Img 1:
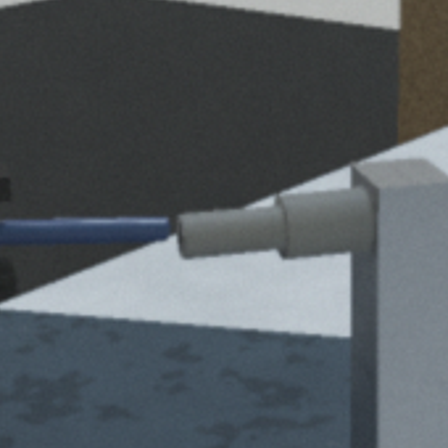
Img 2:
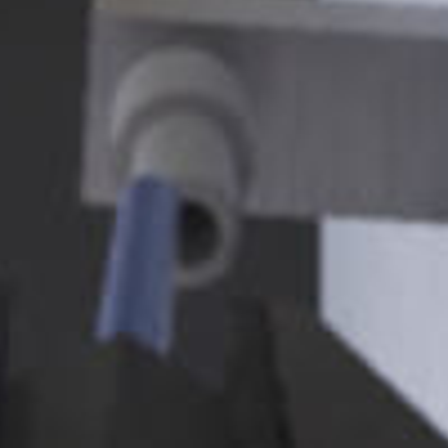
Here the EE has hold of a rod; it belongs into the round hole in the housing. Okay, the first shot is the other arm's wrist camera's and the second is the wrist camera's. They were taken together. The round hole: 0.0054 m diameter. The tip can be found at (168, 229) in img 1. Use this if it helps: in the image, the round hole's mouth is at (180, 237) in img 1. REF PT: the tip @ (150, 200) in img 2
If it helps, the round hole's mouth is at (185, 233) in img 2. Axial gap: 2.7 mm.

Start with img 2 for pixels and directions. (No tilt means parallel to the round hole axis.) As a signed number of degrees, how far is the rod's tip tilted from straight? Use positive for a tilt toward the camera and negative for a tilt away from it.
+6°

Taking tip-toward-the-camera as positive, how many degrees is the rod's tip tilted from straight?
6 degrees

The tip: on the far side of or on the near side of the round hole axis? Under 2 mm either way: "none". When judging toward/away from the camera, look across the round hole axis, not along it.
Near side

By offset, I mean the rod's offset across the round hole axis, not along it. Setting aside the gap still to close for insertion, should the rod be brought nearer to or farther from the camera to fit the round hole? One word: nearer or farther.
farther

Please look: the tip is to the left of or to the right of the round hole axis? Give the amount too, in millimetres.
Left, 2.6 mm

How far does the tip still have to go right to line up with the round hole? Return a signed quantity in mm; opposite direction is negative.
2.6
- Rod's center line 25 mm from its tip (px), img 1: (29, 232)
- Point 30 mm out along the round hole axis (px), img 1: (16, 253)
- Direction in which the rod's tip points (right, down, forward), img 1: [0.98, 0.00, 0.21]
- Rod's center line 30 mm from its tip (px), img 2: (125, 390)
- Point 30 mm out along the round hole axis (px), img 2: (192, 379)
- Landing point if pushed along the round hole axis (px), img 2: (150, 190)
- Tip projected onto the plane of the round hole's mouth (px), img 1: (183, 227)

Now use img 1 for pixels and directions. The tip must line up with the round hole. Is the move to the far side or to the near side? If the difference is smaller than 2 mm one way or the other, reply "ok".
Far side

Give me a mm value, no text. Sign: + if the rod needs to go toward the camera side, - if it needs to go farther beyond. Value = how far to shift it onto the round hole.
-3.9

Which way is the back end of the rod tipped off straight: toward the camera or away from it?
The back end is tipped away from the camera.

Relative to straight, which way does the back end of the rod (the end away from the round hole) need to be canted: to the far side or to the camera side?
Camera side

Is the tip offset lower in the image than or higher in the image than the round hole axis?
Higher

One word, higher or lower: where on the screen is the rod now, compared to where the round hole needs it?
higher
